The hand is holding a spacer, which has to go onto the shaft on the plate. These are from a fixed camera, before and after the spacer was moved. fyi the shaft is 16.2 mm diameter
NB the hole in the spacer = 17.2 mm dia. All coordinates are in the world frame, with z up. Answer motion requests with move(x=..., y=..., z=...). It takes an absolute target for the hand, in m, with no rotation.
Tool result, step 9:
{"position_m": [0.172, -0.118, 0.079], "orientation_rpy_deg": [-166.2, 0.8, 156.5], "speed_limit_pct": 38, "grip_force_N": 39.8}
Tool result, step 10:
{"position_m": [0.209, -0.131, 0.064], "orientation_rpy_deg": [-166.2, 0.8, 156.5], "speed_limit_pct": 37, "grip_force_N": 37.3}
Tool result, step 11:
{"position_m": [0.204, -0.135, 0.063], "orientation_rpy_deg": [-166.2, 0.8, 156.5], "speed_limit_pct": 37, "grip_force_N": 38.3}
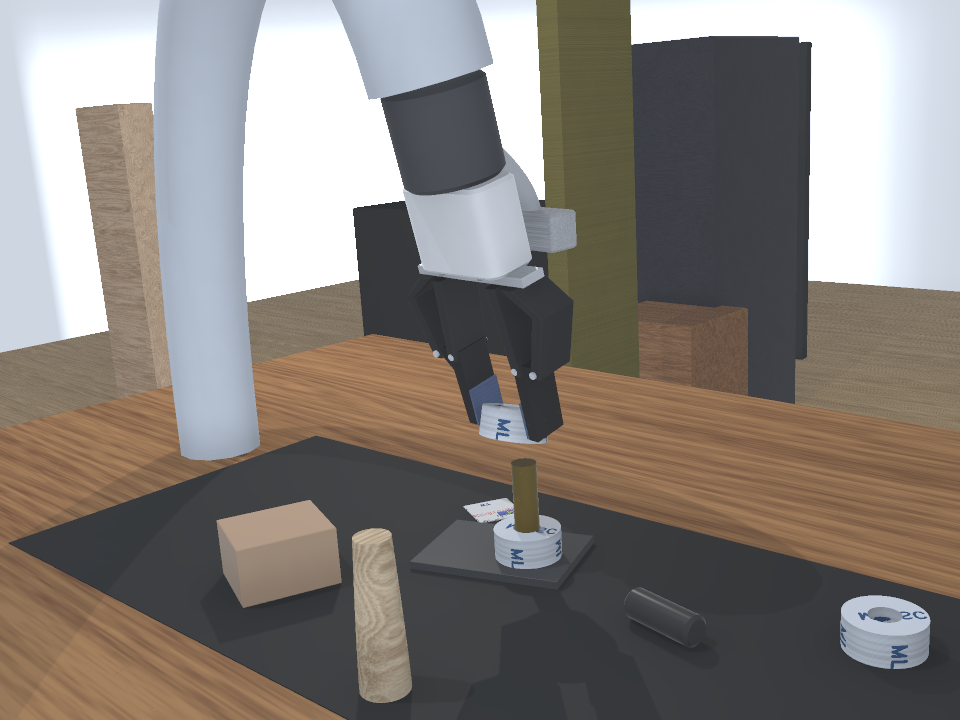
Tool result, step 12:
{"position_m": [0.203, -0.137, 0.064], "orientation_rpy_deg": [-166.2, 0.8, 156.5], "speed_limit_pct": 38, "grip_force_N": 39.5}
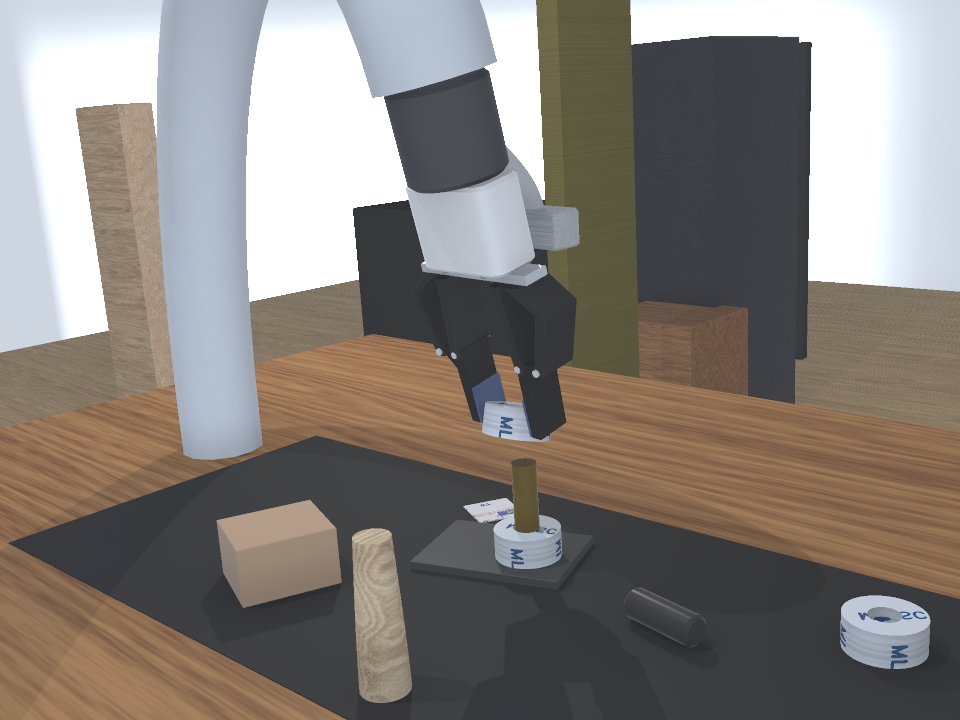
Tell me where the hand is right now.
[0.203, -0.137, 0.064]
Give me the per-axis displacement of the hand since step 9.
[0.031, -0.019, -0.015]
